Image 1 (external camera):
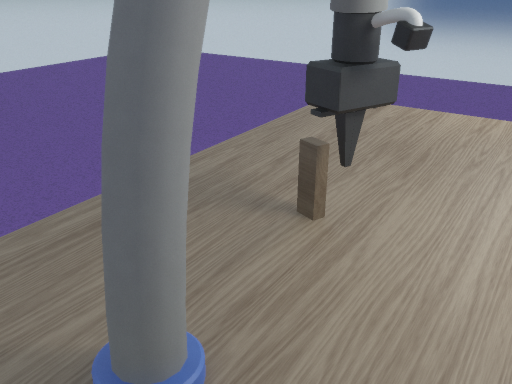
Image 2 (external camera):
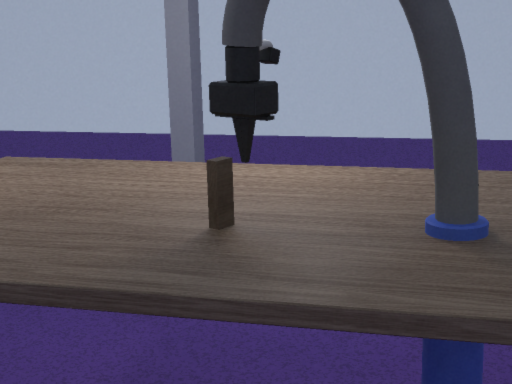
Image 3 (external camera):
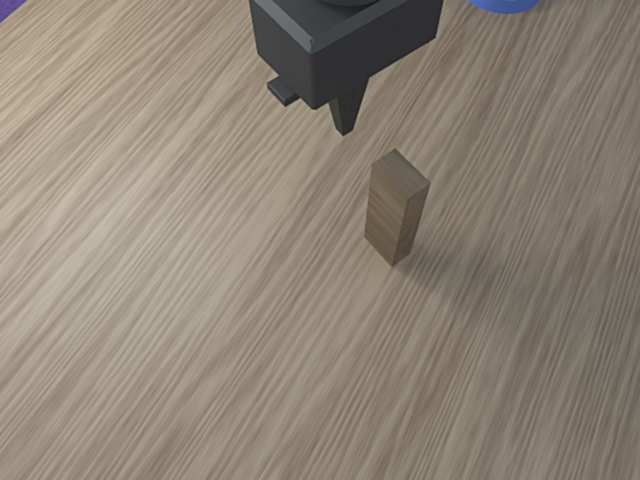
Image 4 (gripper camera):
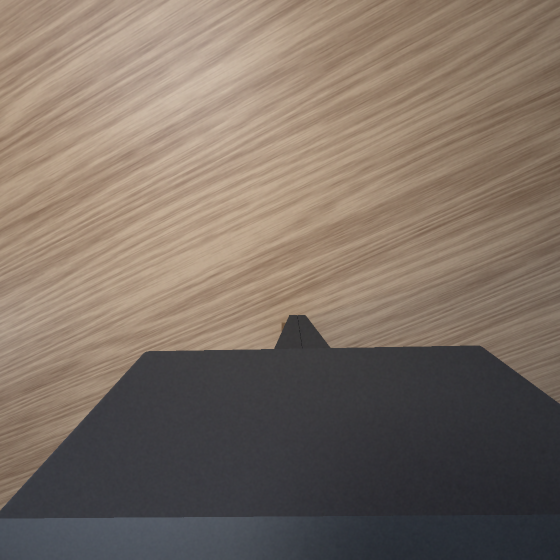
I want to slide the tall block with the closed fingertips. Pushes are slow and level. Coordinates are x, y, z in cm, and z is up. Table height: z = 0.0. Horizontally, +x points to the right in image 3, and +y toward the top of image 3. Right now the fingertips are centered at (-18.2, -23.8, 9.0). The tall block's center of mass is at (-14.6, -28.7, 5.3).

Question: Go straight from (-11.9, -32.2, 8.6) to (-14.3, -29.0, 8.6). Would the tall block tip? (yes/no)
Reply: yes
